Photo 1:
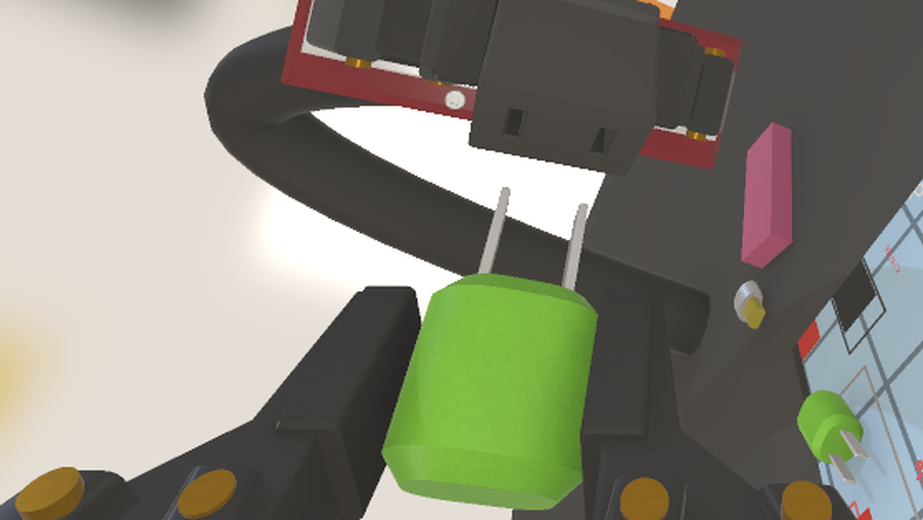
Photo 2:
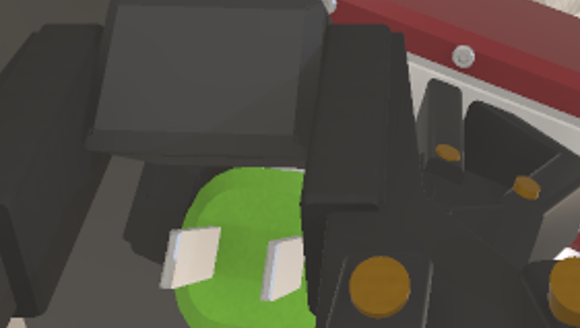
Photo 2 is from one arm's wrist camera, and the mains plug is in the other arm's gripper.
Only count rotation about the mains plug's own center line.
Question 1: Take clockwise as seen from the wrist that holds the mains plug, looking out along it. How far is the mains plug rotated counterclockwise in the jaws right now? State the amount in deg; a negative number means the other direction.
-15
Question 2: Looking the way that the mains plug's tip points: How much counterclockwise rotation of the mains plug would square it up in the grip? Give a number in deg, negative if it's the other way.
+15
